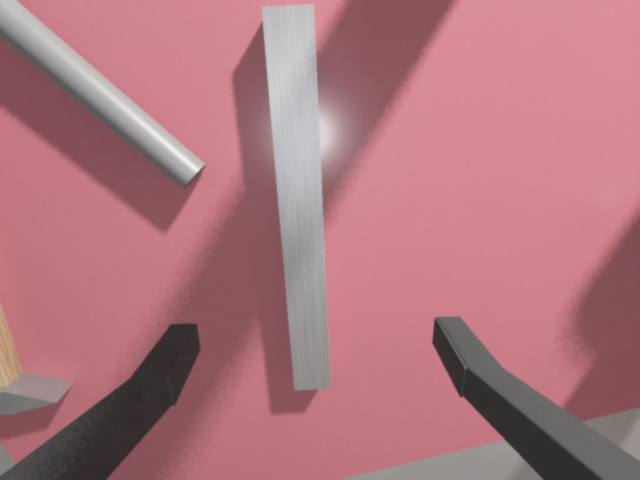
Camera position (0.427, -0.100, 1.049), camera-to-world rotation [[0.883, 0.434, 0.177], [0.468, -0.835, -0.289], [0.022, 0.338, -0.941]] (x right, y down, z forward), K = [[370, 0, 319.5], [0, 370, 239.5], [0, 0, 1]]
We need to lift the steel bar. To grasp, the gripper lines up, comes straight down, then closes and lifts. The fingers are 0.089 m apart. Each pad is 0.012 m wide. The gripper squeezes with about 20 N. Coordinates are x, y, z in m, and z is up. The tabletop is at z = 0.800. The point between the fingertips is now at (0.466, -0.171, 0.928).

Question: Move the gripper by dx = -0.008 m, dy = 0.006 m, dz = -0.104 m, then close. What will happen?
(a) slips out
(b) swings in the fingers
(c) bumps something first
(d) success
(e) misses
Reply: e

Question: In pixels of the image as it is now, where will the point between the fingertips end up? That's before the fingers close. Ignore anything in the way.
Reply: (306, 227)

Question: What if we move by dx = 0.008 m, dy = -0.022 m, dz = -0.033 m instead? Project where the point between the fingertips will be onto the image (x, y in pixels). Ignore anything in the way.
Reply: (309, 333)

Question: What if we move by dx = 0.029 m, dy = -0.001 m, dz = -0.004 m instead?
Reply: (379, 358)

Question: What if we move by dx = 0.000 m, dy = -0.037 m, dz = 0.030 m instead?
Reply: (265, 470)

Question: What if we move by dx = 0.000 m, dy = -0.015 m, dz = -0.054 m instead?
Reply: (301, 296)
